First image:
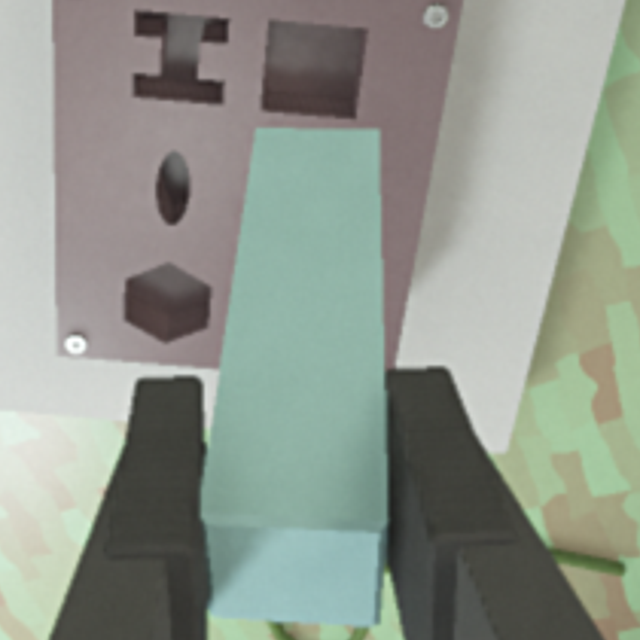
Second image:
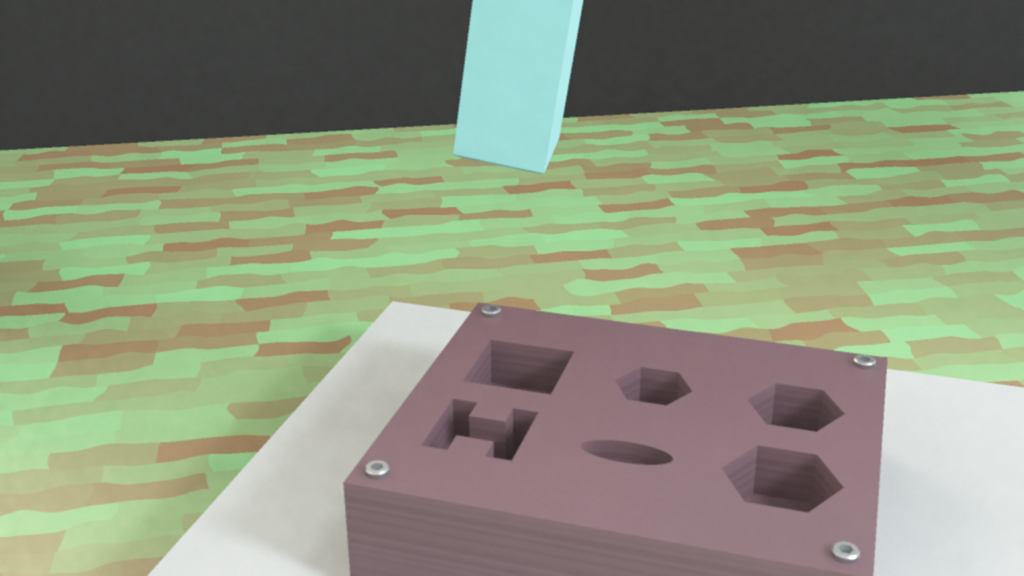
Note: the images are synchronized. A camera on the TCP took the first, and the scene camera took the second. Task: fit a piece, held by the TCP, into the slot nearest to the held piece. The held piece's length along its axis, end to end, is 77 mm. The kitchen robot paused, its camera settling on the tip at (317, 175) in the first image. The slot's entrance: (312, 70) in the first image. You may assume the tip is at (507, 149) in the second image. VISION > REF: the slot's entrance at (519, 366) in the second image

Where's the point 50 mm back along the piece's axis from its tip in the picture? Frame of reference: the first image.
(304, 394)
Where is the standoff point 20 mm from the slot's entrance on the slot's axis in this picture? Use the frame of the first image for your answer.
(314, 106)
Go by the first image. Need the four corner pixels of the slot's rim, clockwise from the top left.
(268, 19), (368, 28), (355, 119), (259, 111)
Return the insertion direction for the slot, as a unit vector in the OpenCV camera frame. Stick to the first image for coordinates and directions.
[0.03, -0.46, 0.89]
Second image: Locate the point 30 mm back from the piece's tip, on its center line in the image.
(526, 23)
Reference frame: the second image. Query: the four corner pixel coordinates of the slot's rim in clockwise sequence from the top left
(490, 339), (574, 351), (550, 394), (462, 381)
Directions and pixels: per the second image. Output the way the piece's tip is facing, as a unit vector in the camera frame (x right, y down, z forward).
[-0.14, 0.85, 0.50]
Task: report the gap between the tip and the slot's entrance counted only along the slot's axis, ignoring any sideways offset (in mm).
56 mm
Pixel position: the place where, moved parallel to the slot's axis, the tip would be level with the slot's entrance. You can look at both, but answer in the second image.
(508, 365)
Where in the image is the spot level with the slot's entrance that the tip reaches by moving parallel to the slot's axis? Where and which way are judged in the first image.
(311, 59)
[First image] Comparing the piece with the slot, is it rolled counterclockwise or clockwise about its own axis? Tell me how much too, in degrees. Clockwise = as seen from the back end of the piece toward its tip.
Counterclockwise, 6.4 degrees
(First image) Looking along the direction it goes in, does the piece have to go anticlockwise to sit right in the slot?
No
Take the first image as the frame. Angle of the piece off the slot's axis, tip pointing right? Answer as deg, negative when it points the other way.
3.7
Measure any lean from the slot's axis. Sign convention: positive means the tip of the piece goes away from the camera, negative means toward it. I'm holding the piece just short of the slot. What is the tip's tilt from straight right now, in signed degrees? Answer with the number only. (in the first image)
-8.9
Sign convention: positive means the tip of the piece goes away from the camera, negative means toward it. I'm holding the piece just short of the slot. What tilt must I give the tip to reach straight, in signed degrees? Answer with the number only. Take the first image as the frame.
8.9
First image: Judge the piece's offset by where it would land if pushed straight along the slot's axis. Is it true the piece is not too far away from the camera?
Yes
